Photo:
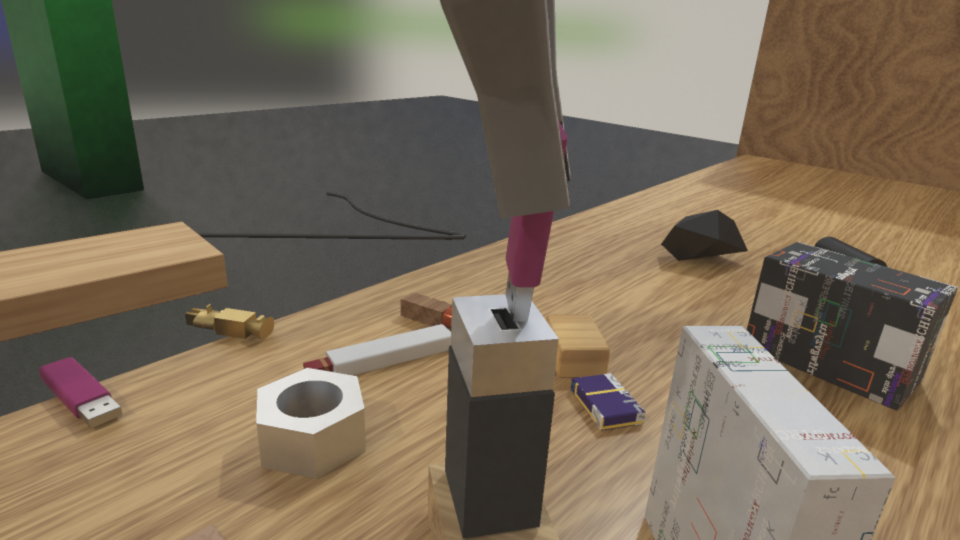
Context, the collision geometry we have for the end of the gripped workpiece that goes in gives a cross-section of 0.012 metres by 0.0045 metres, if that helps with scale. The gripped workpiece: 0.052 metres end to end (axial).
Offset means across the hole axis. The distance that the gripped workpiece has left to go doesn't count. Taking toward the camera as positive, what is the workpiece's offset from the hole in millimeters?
-4.4 mm
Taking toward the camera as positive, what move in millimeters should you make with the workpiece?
4.4 mm
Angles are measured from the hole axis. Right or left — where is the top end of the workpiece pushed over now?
It is pushed over to the right.
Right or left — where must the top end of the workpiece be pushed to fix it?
It must be pushed to the left.
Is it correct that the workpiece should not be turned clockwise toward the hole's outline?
Yes
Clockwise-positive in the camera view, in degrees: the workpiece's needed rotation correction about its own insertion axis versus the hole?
-6°
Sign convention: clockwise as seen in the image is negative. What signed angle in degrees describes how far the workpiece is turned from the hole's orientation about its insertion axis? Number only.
-6
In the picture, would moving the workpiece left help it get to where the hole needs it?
Yes
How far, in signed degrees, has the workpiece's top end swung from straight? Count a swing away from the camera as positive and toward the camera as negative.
-13°
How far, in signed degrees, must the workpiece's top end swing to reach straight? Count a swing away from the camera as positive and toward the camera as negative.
+13°
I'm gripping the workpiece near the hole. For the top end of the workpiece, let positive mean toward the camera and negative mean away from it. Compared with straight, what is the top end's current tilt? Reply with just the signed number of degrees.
13
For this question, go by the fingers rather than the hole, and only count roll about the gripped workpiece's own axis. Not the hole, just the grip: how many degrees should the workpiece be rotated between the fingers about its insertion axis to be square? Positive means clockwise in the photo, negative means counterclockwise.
17°
